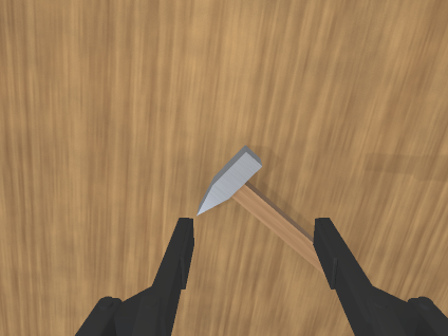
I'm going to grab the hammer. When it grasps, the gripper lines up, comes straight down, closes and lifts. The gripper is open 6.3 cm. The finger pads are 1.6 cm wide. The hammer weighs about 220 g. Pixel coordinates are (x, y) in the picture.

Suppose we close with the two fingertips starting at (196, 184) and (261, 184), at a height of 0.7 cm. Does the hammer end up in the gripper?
Yes.
